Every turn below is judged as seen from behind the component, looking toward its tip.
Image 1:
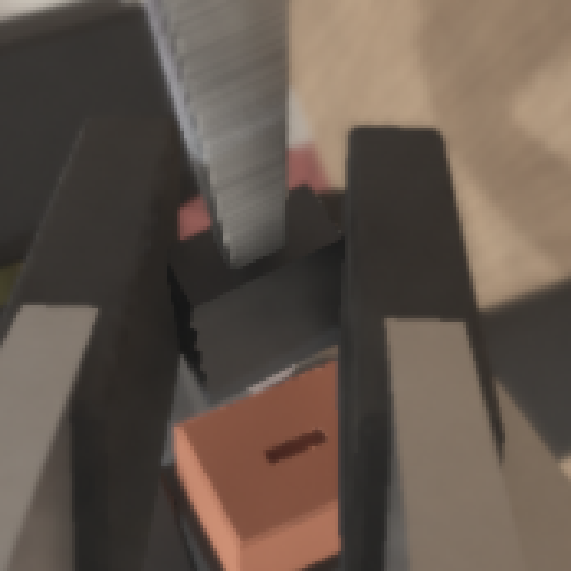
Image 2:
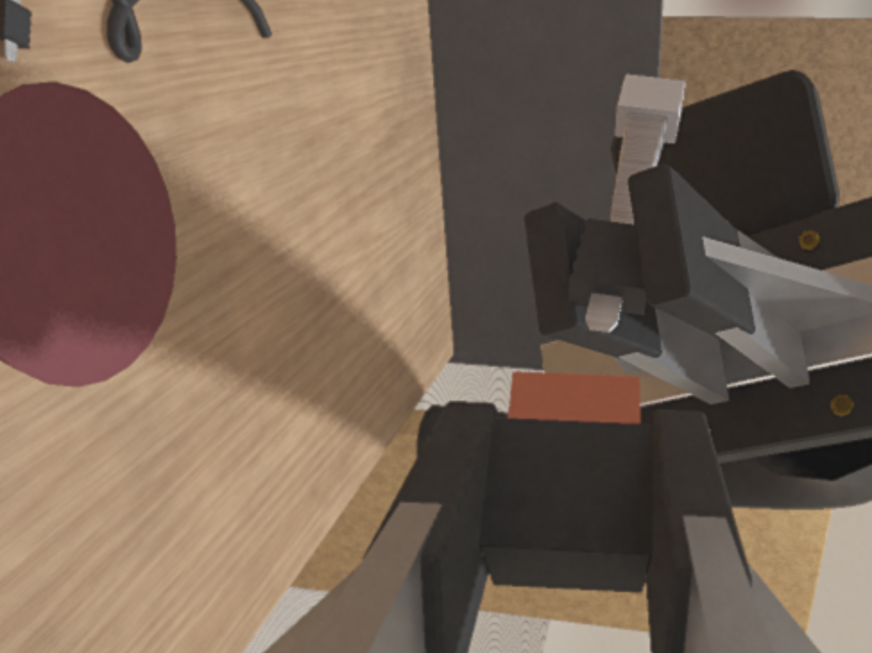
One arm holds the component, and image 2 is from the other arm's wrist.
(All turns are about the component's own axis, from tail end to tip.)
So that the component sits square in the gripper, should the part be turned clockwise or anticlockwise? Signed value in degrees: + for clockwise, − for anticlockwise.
29

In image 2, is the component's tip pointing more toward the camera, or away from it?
toward
